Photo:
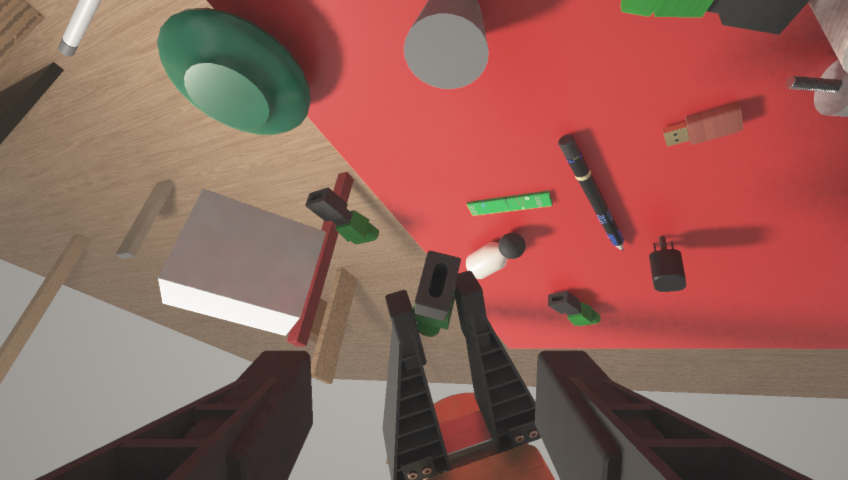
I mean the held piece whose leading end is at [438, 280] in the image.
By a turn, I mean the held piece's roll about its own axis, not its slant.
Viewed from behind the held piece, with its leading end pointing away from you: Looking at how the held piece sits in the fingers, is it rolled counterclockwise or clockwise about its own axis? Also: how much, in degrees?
counterclockwise, 31 degrees
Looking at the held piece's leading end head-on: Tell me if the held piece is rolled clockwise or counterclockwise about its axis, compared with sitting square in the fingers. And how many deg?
clockwise, 31 degrees
